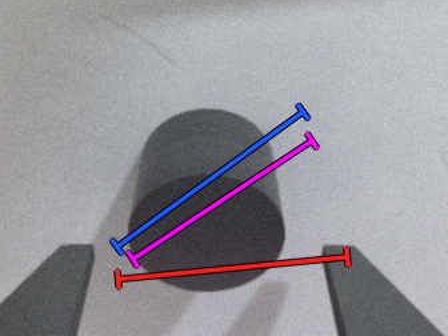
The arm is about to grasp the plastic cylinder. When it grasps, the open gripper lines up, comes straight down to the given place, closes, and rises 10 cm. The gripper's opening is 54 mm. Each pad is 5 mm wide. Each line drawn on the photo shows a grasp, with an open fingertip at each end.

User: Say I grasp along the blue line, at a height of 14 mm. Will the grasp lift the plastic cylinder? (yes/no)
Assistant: yes
